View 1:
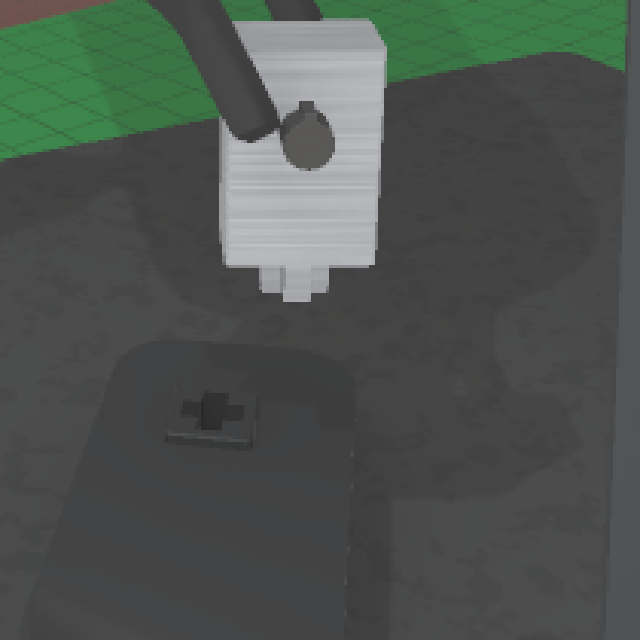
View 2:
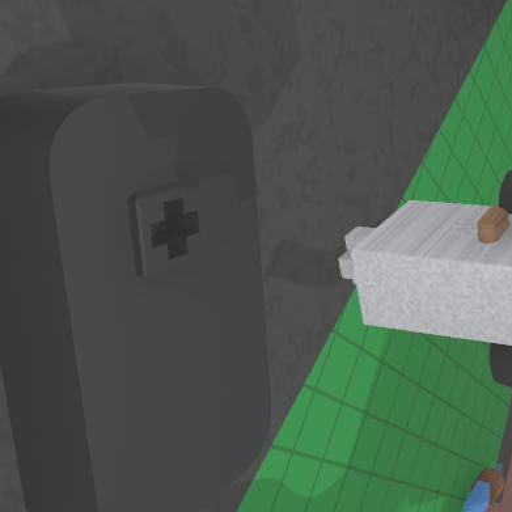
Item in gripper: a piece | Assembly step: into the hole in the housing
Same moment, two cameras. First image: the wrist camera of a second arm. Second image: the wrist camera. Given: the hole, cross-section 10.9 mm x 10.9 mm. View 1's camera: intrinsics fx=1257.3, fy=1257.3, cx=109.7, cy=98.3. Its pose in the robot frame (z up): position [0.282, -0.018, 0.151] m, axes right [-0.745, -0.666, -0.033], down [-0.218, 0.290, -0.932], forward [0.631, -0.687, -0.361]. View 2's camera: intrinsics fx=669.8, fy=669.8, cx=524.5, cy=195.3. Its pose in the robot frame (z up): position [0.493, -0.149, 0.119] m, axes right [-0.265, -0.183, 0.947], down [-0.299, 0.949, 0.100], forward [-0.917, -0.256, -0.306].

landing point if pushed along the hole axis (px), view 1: [289, 438]
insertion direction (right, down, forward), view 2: [-0.95, -0.10, 0.31]
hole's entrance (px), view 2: [175, 228]
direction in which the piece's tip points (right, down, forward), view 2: [-0.95, -0.07, 0.31]
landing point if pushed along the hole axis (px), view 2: [232, 237]
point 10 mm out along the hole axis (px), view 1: [212, 361]
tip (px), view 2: [354, 255]
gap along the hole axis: 28.9 mm
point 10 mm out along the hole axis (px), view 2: [219, 234]

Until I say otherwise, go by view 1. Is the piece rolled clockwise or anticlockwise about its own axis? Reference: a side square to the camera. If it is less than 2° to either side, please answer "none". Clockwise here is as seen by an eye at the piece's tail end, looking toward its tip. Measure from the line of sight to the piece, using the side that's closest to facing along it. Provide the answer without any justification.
anticlockwise

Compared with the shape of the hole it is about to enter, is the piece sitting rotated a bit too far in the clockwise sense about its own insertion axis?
No

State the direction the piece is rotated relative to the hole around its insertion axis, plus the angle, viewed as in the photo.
counterclockwise, 10°
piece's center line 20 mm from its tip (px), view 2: [449, 265]
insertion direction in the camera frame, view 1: [0.03, 0.93, 0.36]

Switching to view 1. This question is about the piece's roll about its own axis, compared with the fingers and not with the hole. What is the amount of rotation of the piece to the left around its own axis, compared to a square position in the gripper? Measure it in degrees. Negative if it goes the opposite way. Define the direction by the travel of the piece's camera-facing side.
-26
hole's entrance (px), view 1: [212, 410]
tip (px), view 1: [293, 286]

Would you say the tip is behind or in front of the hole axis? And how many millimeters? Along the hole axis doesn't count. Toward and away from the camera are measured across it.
in front, 7.0 mm

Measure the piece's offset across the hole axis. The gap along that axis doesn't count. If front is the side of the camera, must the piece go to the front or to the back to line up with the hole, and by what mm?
To the back, 7.0 mm.

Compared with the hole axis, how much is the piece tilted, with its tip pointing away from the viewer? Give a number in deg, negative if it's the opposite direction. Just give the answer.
-2

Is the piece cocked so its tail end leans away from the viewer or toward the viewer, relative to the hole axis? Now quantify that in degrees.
away, 2°
